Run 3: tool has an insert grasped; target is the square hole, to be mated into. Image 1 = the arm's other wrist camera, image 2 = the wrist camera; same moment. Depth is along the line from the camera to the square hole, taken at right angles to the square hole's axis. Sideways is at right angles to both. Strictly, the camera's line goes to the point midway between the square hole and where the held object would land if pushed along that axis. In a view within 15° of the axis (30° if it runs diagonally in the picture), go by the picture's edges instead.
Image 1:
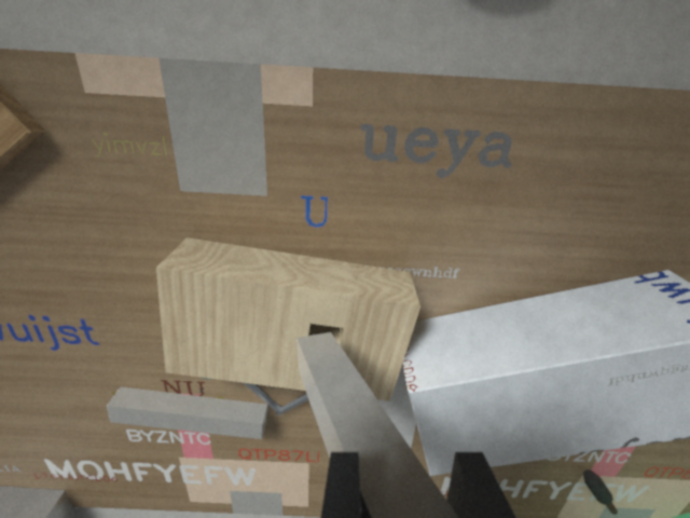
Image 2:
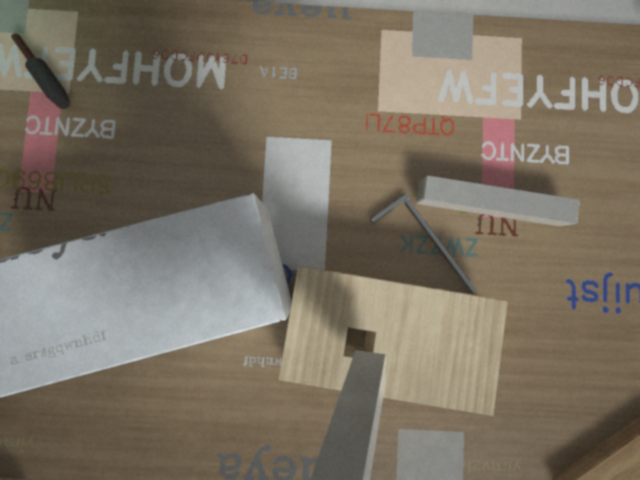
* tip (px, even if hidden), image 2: (370, 364)
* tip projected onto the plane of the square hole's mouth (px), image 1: (317, 328)
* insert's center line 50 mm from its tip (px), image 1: (371, 463)
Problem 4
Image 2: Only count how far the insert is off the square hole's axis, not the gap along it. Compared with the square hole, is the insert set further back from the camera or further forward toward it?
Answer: Further back
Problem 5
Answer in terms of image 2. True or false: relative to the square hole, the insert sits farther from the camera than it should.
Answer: True
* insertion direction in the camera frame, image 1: [0.01, -0.46, 0.89]
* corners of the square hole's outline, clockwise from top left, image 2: (347, 327), (376, 331), (372, 361), (343, 356)
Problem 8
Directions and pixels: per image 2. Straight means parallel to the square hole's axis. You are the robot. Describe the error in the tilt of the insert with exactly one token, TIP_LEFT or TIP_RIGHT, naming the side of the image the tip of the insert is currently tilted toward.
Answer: TIP_RIGHT
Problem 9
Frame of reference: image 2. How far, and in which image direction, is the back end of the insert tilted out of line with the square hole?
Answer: 23° to the left
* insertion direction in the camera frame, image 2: [-0.01, 0.07, 1.00]
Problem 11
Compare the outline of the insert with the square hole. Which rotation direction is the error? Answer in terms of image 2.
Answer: Counterclockwise
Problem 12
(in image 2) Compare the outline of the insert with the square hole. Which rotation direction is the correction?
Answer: Clockwise
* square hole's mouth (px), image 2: (359, 344)
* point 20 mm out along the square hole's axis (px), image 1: (320, 382)
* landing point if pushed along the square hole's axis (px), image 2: (365, 355)
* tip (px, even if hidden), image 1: (314, 350)
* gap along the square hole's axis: 11 mm
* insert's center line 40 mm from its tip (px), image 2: (347, 457)
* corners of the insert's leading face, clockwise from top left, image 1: (298, 338), (328, 334), (329, 362), (300, 367)
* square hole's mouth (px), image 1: (324, 338)
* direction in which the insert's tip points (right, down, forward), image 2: [0.29, -0.22, 0.93]
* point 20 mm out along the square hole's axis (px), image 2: (367, 358)
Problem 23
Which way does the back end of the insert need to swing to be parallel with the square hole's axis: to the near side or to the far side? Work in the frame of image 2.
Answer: near side
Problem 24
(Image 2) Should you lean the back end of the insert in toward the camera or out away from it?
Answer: toward
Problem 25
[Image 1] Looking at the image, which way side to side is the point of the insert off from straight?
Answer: Left
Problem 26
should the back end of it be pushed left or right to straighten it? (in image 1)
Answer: left
